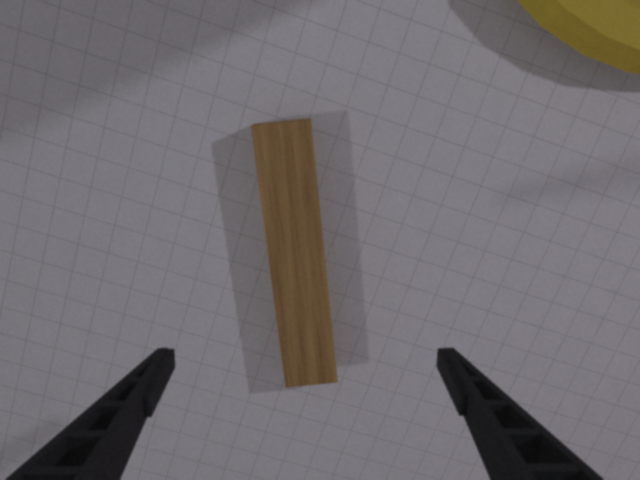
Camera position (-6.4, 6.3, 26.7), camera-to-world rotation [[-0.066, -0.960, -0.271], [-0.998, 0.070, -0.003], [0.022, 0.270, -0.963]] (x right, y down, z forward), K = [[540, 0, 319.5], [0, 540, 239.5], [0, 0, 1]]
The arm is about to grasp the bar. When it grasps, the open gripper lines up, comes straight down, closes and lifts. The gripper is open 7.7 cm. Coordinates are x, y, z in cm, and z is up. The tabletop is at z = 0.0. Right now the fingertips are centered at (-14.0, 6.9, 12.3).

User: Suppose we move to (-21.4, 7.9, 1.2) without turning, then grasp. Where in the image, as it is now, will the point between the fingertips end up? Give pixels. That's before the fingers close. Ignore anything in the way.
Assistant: (298, 384)

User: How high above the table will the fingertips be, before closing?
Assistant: 1.2 cm

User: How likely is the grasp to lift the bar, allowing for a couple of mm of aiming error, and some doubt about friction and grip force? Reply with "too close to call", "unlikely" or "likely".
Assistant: too close to call

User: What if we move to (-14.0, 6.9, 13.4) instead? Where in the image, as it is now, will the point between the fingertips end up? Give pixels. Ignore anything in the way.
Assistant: (306, 375)

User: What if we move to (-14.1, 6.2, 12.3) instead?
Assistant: (332, 360)

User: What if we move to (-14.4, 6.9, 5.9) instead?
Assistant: (307, 292)
